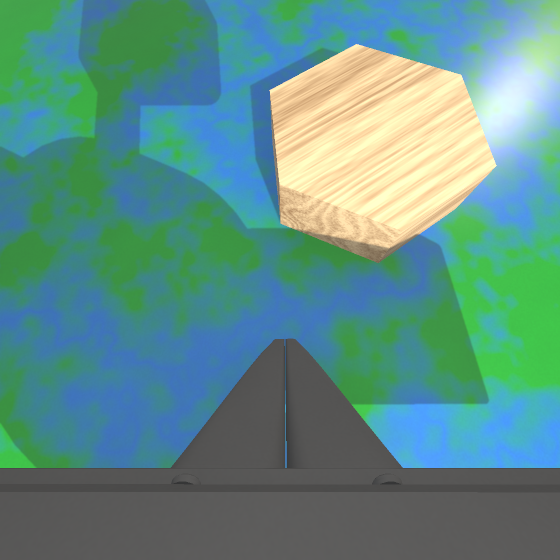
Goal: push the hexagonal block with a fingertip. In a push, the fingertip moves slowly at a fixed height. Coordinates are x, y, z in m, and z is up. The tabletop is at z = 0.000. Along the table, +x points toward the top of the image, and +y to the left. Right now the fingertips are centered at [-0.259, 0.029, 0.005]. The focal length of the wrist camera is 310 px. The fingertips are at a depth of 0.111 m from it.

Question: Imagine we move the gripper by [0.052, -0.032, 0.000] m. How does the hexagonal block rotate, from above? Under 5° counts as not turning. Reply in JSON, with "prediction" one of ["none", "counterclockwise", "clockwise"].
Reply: {"prediction": "counterclockwise"}

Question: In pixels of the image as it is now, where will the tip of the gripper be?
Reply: [361, 215]

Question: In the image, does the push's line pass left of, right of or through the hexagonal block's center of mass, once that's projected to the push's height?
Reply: Right of it

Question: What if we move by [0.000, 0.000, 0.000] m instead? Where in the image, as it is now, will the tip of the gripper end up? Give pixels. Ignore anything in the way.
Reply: [286, 343]

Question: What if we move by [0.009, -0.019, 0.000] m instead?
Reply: [338, 318]
